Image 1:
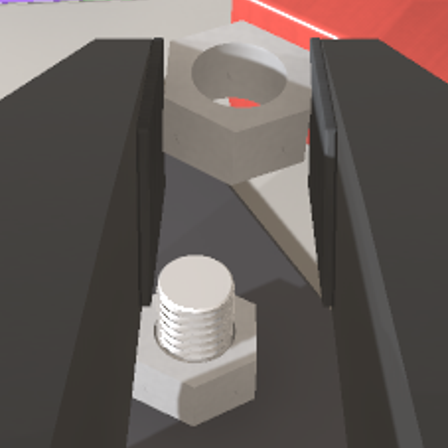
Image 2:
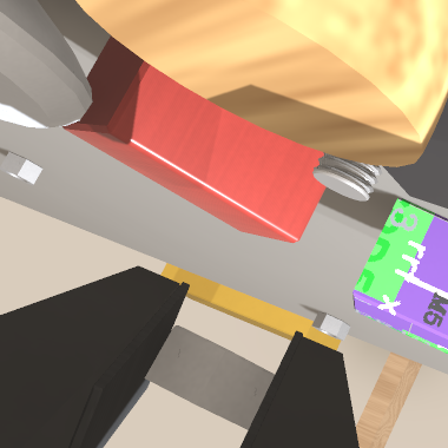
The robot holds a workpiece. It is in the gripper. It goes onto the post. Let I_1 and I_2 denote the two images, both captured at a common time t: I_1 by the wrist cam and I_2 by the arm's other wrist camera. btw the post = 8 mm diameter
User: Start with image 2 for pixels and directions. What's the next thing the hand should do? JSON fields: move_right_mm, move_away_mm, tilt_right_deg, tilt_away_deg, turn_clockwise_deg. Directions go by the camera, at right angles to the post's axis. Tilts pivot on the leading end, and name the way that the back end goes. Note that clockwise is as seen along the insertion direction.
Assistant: {"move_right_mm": 3.3, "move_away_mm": 2.3, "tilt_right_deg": 2, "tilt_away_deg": 0, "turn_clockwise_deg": 0}
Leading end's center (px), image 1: (234, 129)
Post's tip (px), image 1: (195, 282)
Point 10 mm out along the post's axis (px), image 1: (197, 214)
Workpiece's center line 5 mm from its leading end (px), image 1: (237, 89)
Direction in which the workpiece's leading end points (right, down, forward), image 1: [-0.07, 0.71, 0.70]
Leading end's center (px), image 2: (226, 350)
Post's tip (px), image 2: (339, 187)
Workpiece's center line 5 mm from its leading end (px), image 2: (205, 389)
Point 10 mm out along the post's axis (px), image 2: (304, 259)
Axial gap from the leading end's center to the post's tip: 24 mm
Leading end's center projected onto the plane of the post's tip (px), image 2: (317, 171)
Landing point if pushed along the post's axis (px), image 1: (227, 301)
